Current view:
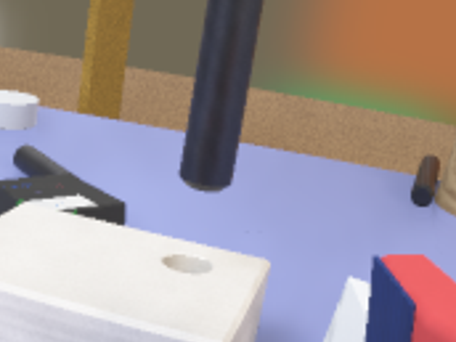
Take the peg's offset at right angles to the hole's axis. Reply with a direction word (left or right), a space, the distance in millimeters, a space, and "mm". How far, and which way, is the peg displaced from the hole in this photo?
right 1.0 mm
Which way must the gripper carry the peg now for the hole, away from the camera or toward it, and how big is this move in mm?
Away from the camera, 9.3 mm.
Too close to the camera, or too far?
Too close.
